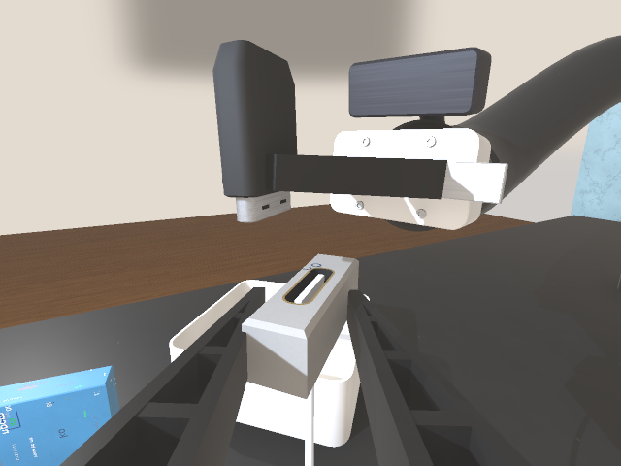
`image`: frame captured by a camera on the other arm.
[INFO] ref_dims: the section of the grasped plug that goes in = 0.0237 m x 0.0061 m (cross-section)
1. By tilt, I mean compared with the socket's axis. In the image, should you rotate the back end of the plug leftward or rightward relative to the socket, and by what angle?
Rightward, 2°

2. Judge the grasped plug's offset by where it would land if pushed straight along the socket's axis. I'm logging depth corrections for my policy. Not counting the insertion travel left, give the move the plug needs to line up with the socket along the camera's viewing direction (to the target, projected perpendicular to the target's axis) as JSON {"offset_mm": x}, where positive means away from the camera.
{"offset_mm": -10.2}

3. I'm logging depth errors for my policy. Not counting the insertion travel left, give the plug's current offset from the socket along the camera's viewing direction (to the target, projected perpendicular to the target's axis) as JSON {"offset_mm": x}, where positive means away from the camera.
{"offset_mm": 10.2}

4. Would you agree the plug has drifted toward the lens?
No

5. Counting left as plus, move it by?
-12.5 mm

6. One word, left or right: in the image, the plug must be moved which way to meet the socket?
right
